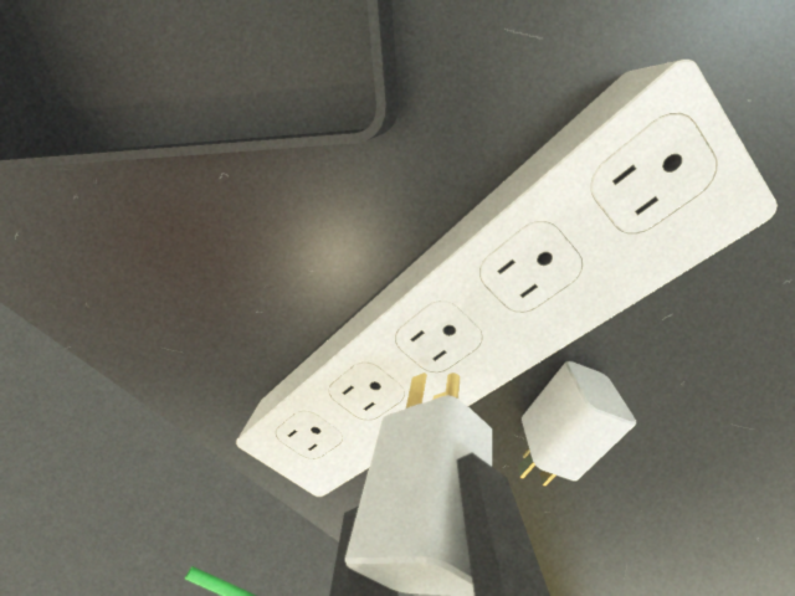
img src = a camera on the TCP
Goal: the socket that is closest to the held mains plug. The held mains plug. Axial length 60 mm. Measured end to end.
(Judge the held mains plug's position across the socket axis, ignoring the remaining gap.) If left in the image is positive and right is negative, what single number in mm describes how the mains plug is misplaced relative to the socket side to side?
-0.9 mm

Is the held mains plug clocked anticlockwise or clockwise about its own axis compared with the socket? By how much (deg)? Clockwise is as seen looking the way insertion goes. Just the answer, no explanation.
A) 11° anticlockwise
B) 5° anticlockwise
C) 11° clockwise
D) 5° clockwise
D

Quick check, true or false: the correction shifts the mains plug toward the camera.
True

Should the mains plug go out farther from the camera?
No

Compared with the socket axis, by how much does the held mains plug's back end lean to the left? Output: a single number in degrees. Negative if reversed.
7

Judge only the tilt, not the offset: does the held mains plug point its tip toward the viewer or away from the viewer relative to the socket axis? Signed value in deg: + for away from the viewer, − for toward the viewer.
-12
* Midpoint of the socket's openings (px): [438, 338]
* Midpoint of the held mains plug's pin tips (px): [441, 380]
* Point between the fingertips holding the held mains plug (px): [421, 492]
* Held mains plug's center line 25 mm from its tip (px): [432, 444]
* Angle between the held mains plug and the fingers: 14°
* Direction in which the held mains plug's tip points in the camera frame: [0.20, -0.63, 0.75]
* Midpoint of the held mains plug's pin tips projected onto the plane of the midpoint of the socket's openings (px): [440, 359]
